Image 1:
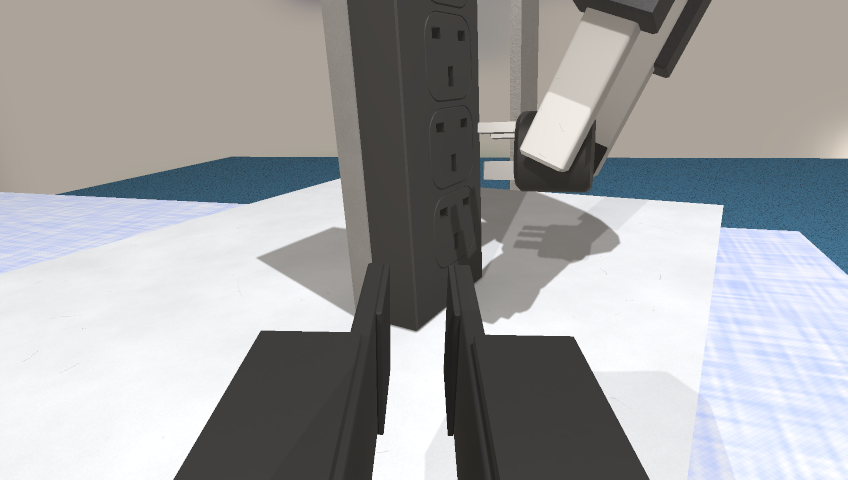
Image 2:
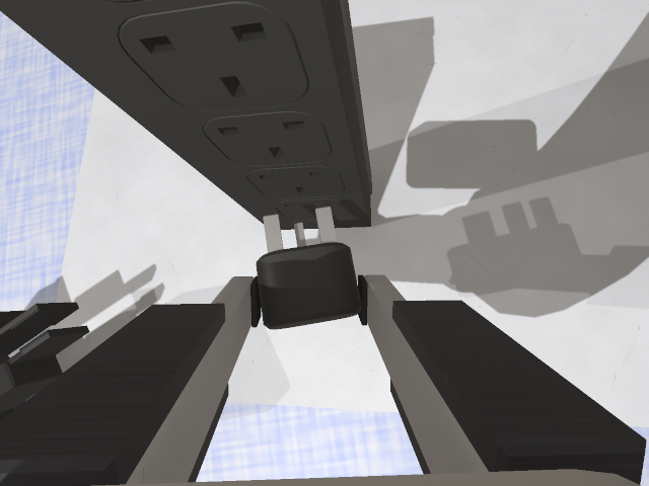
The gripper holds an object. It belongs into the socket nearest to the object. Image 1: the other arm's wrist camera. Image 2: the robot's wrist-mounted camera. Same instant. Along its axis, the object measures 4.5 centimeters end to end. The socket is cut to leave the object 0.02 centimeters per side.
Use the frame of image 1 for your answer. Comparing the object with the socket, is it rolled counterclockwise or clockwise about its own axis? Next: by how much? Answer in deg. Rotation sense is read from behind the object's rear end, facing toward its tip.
Clockwise, 12.4°
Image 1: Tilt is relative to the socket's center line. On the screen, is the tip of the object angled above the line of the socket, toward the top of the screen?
No
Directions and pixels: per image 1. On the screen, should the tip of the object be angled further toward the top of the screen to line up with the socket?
Yes
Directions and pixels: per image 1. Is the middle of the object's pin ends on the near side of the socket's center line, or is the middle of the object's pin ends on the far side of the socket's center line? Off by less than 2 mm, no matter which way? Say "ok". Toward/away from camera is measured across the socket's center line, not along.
ok
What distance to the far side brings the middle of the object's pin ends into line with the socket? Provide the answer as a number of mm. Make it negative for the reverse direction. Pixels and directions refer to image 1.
-0.2
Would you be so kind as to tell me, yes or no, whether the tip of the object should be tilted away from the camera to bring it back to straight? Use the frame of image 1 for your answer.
Yes
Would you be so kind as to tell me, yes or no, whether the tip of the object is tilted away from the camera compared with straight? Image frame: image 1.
No
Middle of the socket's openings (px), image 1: (453, 146)
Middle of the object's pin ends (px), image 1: (484, 153)
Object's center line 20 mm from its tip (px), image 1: (530, 153)
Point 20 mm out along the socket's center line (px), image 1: (493, 147)
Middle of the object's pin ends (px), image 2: (297, 219)
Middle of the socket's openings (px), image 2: (297, 184)
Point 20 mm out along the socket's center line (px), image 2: (296, 227)
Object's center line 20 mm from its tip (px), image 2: (304, 263)
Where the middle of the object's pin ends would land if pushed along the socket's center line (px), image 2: (298, 186)
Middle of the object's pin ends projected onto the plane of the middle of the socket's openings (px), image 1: (453, 152)
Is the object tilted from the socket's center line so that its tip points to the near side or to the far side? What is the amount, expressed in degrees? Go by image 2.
Far side, 3.2°
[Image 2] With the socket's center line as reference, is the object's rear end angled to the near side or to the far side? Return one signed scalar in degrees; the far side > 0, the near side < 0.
-3.2
